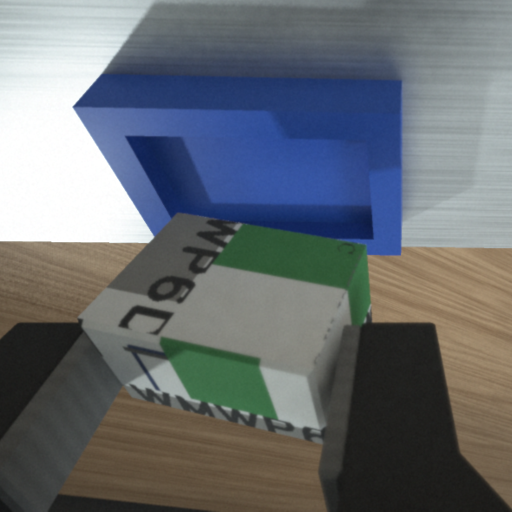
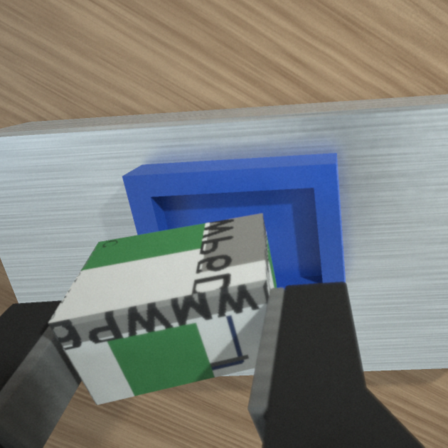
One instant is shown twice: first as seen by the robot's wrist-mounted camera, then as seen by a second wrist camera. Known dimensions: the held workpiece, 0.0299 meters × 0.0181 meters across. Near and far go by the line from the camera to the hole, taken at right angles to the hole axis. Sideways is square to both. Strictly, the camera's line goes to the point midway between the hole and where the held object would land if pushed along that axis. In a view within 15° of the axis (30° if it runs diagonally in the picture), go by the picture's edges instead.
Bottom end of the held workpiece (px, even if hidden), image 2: (195, 262)

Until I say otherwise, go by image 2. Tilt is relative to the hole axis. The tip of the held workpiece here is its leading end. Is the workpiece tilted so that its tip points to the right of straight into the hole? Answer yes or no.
no

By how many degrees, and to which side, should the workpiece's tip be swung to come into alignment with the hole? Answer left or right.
14.6 degrees, right
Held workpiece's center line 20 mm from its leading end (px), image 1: (210, 384)
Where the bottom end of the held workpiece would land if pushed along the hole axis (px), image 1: (296, 205)
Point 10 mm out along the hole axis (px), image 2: (227, 265)

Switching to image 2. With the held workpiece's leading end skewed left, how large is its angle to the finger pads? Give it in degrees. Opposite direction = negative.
12.2

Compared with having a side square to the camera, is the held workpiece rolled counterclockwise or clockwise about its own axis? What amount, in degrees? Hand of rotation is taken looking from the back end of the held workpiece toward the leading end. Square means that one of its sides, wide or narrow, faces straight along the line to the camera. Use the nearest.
Counterclockwise, 22.5 deg
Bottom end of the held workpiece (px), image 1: (280, 266)
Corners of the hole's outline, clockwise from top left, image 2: (150, 196), (313, 187), (322, 285), (173, 291)
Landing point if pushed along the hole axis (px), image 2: (216, 232)
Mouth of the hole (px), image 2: (239, 242)
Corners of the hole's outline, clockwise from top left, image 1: (124, 135), (366, 140), (373, 239), (181, 236)
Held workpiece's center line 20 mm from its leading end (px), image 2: (178, 344)
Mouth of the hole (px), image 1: (263, 193)
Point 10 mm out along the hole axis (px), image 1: (248, 239)

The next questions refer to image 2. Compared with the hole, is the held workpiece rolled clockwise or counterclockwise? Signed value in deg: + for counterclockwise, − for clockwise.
1.4

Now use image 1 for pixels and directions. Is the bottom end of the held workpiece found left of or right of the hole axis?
Right
